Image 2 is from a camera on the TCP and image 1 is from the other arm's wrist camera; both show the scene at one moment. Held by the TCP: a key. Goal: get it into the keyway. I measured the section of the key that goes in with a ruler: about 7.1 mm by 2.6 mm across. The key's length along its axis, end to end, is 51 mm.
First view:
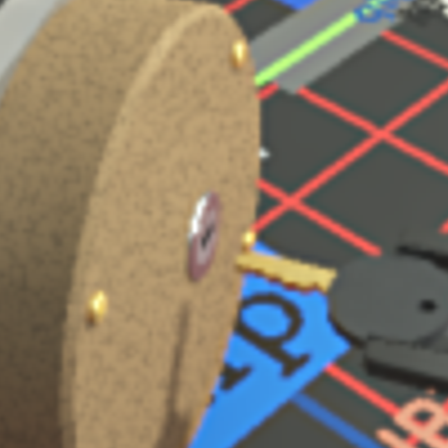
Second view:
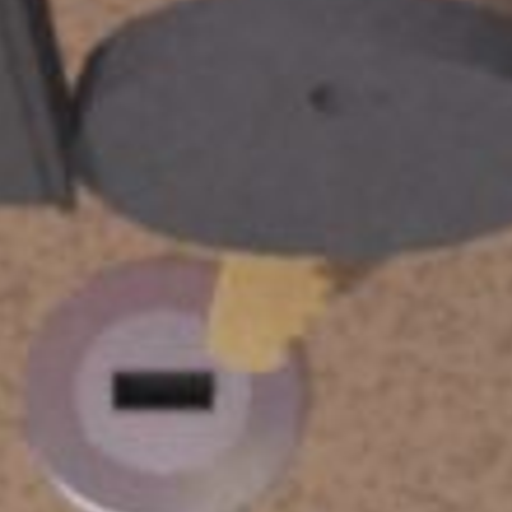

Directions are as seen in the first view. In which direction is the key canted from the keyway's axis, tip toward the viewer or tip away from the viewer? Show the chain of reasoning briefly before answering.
If it were straight, the key would be seen about 75° from end-on
It's seen about 70° from end-on
Its back end leans 75 - 70 = 5° toward the viewer, so its tip points away from the viewer
=> Away

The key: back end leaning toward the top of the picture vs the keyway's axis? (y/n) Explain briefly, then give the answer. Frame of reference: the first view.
Tip at [236, 262]
30 mm back along its center line: [360, 294]
If it were straight, that would be at [365, 288]
The difference has a component of 7.0 px toward the bottom of the picture
At about 4.55 px/mm, that's 7.0 / 4.55 = 1.5 mm
Its back end leans asin(1.5 / 30) = 3° that way, so its tip points toward the top of the picture
=> No

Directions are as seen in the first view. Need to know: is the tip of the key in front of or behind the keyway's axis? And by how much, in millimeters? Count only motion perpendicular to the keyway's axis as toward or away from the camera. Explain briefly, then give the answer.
The first view: tip at [236, 262], keyway at [206, 236]
The second view: tip at [254, 353], keyway at [163, 391]
Let g be the gap along the axis, d the offset away from the first view's camera, and s the offset downward in the first view
s ≈ 4.4 mm
In the first view it looks 7.8 mm out along the axis: 0.96 g + 0.28 d = 7.8
In the second view it looks 2.1 mm out along the axis: 0.34 g + 0.73 d + 0.59 s = 2.1
Solving: g = 9.6 mm, d = -5.2 mm
=> In front, 5.2 mm

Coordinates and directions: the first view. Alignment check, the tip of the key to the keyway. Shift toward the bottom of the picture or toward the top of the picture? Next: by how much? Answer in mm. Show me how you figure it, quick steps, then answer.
Tip at [236, 262], keyway at [206, 236]
Gap along the axis ≈ 9.6 mm
Pushed straight in, it lands at [196, 254]
Its miss has a component of 19.0 px toward the bottom of the picture
Scale that way ≈ 4.37 px/mm
Offset = 19.0 / 4.37 = 4.3 mm
=> Up, 4.3 mm

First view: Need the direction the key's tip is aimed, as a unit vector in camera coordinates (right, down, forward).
[-0.92, -0.23, 0.33]

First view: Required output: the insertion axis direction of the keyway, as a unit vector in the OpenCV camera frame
[-0.95, -0.19, 0.24]

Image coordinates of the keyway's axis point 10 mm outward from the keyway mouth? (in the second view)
[159, 342]

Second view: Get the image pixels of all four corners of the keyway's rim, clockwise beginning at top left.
[112, 369], [215, 370], [215, 412], [111, 411]

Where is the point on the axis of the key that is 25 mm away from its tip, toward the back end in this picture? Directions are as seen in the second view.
[298, 217]

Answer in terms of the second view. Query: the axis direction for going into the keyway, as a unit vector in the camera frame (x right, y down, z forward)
[-0.04, 0.27, 0.96]

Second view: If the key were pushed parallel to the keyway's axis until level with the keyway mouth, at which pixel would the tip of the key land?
[252, 399]

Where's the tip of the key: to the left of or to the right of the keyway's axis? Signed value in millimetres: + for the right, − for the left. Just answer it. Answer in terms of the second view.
6.7

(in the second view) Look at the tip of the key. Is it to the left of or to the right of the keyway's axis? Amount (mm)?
Right, 6.7 mm
